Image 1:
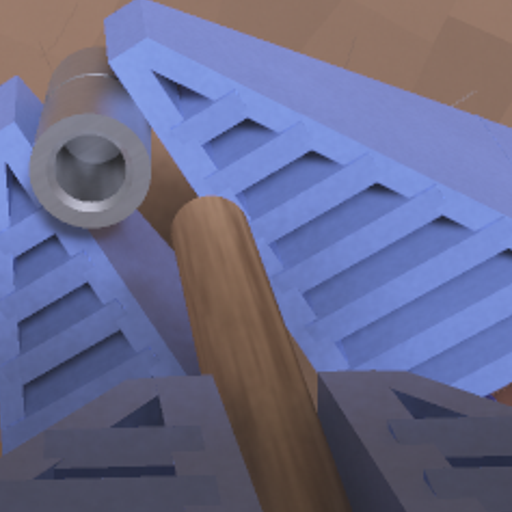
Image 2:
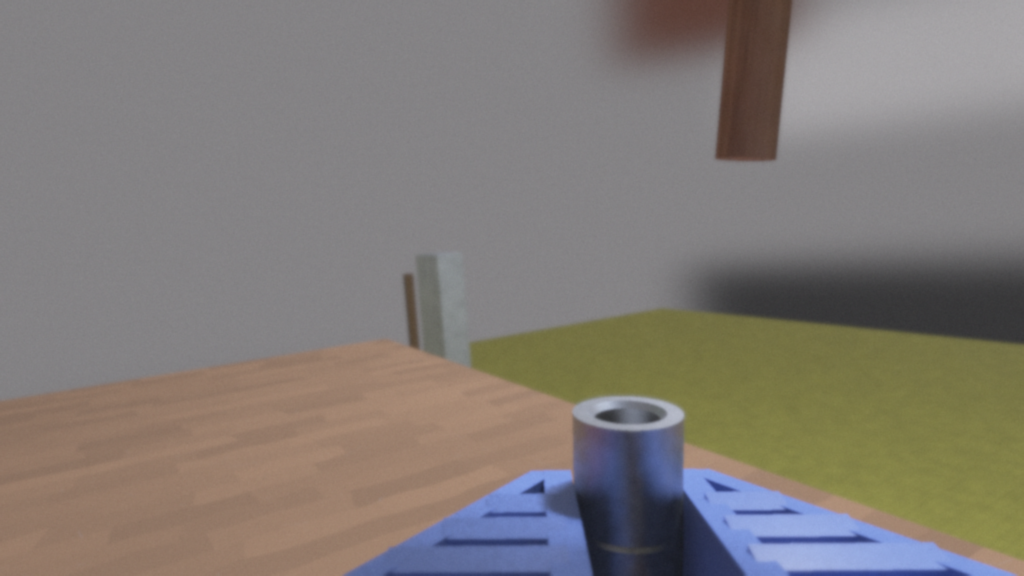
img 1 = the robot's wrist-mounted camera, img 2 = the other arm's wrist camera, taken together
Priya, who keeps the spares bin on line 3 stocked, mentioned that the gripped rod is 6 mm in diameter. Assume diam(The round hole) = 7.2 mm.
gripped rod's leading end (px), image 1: [210, 231]
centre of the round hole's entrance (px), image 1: [89, 171]
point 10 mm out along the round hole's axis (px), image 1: [84, 212]
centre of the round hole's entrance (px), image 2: [627, 411]
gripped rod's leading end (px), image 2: [745, 159]
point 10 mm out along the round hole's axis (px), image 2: [626, 322]
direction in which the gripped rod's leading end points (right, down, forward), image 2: [-0.04, 0.99, 0.15]
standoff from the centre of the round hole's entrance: 27.0 mm
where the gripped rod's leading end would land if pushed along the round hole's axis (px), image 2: [741, 412]
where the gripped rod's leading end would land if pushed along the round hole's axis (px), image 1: [198, 115]
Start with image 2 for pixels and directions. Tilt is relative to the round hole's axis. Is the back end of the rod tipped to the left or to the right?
right
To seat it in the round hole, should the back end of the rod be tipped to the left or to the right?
left
